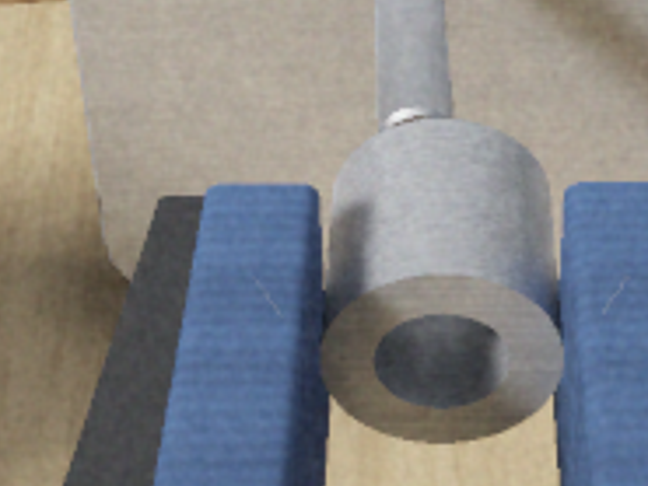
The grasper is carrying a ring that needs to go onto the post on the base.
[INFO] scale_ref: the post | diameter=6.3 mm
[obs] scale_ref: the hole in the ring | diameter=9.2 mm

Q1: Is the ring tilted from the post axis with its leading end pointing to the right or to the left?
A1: right
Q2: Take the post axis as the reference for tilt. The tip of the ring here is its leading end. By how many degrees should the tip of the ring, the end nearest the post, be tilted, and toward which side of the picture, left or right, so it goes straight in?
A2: 3° to the left
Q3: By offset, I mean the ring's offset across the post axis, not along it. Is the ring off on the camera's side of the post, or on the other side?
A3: the camera's side
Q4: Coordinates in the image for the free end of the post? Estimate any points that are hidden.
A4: (417, 141)
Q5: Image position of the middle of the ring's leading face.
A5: (441, 199)
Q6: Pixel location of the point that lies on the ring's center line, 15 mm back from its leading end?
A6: (441, 360)
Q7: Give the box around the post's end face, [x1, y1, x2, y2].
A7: [384, 115, 450, 166]
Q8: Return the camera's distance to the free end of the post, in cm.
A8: 13.2 cm
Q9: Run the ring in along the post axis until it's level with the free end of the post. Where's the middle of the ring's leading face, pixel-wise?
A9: (436, 131)
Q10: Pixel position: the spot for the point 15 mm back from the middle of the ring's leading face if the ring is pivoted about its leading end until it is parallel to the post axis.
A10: (453, 360)
